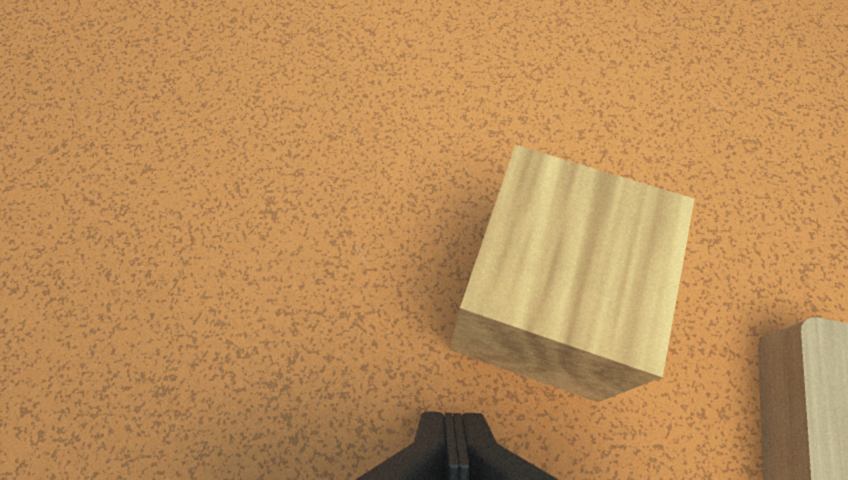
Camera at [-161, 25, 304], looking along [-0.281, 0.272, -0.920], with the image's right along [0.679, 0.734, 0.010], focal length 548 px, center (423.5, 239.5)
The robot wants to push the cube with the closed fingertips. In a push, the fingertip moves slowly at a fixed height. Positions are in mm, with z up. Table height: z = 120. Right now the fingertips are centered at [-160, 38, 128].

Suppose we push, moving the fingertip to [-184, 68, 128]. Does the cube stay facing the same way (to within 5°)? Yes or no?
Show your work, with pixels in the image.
The push goes from [451, 442] to [466, 319].
In the image, it goes mostly up.
The center of mass is at [559, 282]. Projected to the push's height, it's at [546, 298].
The push's line passes left of the center of mass.
Pushing up, left of the center of mass, turns it clockwise.
Answer: No

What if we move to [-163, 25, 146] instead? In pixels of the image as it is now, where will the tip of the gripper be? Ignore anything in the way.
[412, 462]
